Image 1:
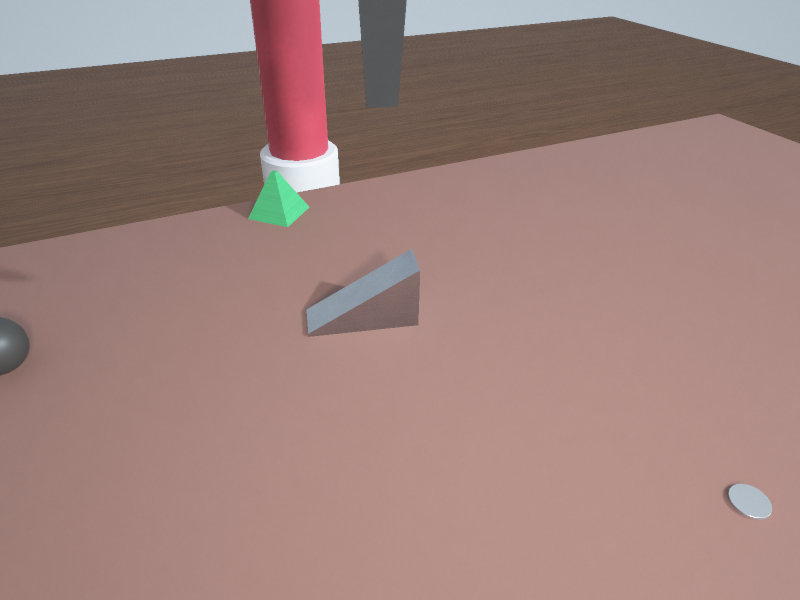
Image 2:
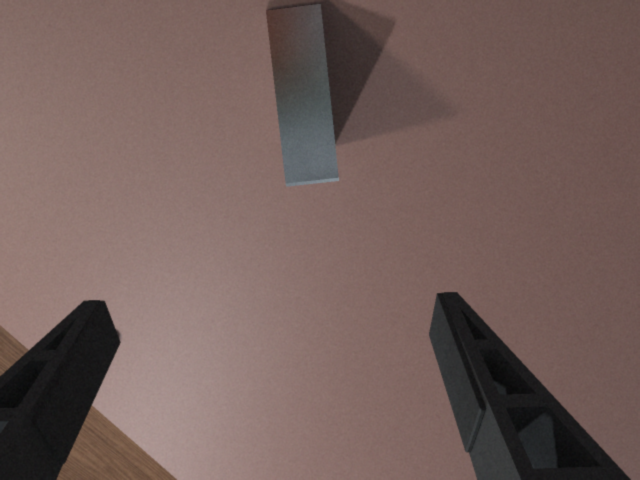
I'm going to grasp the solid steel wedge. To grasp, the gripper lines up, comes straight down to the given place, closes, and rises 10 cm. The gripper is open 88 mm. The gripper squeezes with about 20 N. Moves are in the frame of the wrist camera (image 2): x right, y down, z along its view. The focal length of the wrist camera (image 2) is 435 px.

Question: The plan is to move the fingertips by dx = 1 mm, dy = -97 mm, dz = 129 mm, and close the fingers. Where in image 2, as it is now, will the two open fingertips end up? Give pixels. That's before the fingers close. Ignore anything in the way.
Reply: (222, 110) and (376, 108)

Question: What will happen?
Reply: It's held firmly, and lifts cleanly.

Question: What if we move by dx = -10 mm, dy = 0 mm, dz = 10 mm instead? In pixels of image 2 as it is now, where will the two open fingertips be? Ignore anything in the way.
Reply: (94, 315) and (389, 308)

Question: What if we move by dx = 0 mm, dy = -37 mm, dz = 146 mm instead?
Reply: (227, 216) and (370, 213)

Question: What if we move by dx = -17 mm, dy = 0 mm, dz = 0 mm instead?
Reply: (51, 321) and (370, 314)

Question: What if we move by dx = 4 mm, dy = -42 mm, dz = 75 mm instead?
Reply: (202, 197) and (397, 193)

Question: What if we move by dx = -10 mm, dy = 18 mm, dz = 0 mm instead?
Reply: (77, 388) and (397, 380)

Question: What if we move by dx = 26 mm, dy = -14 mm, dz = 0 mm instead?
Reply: (209, 271) and (527, 264)

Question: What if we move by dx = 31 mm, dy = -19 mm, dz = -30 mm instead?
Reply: (193, 254) and (616, 246)
